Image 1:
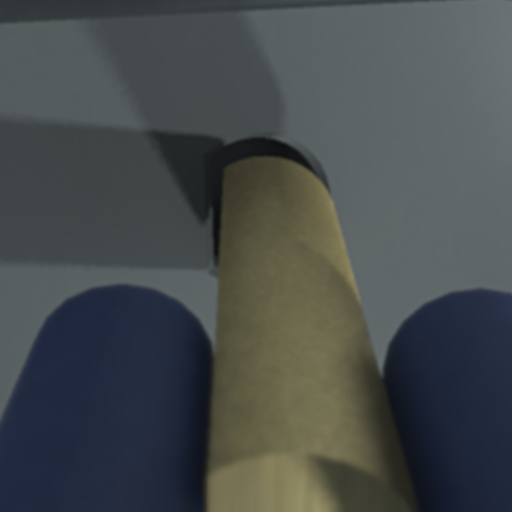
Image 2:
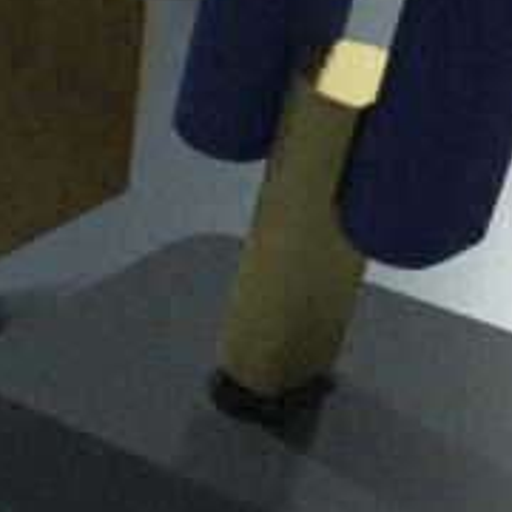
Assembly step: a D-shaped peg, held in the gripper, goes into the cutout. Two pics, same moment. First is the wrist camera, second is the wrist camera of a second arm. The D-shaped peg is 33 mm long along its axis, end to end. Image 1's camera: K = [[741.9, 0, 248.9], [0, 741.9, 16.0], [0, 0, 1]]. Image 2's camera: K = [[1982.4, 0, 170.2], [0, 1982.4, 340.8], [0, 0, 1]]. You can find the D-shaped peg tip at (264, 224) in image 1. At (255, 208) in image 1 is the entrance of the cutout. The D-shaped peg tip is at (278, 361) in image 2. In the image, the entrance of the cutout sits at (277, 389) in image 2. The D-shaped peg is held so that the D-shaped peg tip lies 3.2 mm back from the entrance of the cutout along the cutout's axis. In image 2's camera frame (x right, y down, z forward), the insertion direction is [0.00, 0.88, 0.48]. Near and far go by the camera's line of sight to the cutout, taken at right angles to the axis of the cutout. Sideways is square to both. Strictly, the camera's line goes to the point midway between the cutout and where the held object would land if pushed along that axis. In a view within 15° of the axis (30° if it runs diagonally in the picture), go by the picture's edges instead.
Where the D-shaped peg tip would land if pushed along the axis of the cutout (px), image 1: (255, 209)

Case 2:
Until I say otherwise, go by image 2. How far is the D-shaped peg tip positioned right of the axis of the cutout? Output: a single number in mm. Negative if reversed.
0
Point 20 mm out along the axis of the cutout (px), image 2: (283, 210)
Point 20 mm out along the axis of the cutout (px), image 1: (328, 329)

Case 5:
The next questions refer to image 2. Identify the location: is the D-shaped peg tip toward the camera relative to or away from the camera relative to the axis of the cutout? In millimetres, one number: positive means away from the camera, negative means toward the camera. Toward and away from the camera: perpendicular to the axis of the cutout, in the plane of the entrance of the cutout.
0

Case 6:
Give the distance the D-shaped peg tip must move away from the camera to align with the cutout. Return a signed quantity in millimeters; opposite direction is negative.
0

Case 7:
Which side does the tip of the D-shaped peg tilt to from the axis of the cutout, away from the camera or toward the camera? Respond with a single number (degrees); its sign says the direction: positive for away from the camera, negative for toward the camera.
6
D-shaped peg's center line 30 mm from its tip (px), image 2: (353, 103)
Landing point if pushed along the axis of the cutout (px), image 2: (277, 389)

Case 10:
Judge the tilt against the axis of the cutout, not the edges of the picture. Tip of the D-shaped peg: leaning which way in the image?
Left

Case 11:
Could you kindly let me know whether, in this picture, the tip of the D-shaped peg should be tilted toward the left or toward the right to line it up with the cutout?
The tip should be tilted toward the right.

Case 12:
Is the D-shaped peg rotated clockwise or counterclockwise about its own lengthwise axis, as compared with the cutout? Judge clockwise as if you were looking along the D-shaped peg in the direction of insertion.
Clockwise
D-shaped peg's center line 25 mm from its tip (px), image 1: (279, 439)
